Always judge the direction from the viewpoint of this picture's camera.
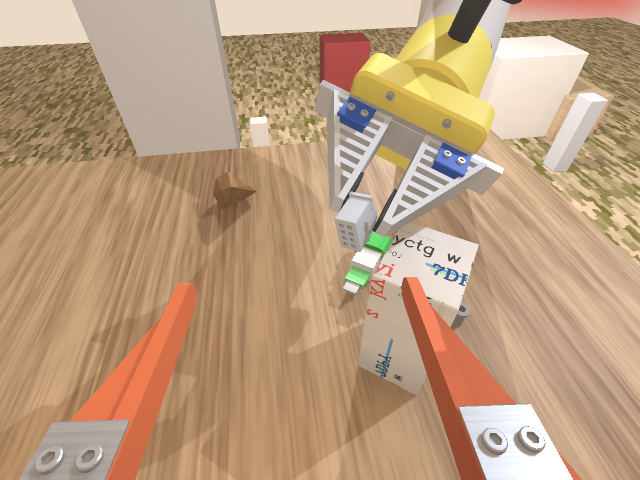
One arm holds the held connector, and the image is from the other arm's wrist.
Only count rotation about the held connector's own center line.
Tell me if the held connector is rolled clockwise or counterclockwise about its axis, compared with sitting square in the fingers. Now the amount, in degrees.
Counterclockwise, 26 degrees

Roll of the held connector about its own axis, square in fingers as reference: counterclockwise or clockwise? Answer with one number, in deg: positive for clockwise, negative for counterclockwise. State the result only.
-26
